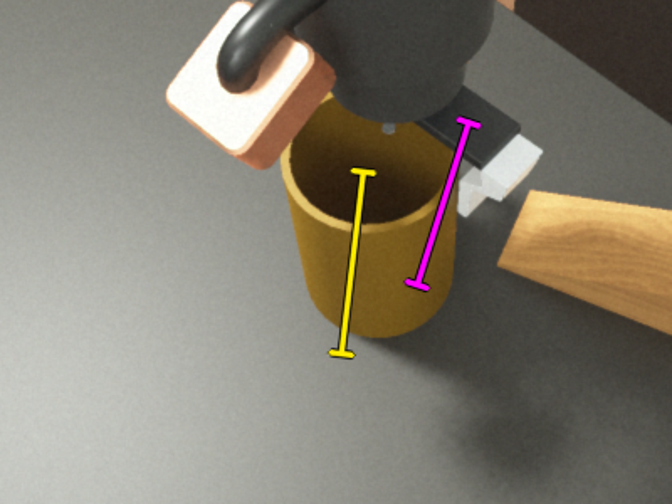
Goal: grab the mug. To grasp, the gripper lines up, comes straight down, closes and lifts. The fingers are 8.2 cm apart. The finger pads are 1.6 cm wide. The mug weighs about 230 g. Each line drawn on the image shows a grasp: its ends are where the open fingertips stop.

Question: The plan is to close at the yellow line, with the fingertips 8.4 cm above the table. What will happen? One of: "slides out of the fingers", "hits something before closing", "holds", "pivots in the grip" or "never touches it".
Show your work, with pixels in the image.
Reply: Open fingertips: (341, 353) and (363, 171)
Way in: clear.
The fingers overlap it by 2.0 cm from their tips.
Width at the pads: 0.4 cm
Once gripped, the pads press on it about 10° from head-on.
Weight: about 230 g
Center of mass: (381, 211), 4.1 cm horizontally from the middle of where it's gripped
The pads can hold that.
Answer: holds
